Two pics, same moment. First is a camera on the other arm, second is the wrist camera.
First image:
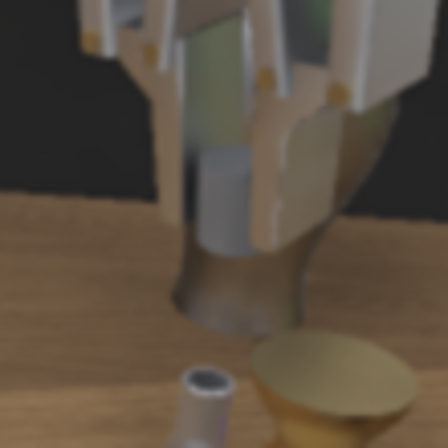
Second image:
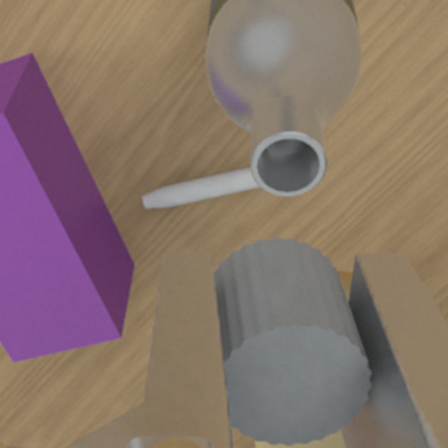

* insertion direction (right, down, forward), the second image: [0.10, -0.62, 0.78]
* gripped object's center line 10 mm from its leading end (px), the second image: (283, 345)
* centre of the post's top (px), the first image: (208, 380)
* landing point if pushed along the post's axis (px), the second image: (270, 147)

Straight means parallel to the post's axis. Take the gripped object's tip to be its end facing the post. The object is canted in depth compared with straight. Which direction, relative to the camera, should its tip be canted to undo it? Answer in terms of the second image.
Toward the camera

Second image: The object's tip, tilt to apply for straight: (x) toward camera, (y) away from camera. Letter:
x
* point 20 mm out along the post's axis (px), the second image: (292, 239)
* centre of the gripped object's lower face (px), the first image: (237, 239)
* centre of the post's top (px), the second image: (288, 165)
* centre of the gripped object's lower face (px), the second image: (273, 296)
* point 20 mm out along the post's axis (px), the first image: (222, 300)

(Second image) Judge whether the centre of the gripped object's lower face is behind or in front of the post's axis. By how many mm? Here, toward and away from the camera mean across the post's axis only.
3.4 mm in front

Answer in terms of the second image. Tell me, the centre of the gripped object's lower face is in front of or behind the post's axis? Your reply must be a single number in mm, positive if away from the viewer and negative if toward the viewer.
-3.4
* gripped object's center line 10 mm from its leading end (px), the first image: (238, 194)
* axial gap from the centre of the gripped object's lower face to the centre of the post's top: 36.5 mm

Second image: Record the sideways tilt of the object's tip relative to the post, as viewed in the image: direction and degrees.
Left, 6°

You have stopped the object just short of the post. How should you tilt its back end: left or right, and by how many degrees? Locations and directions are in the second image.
Left, 6°
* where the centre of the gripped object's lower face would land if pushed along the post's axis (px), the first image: (212, 390)

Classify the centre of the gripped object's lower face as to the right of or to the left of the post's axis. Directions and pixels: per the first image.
right
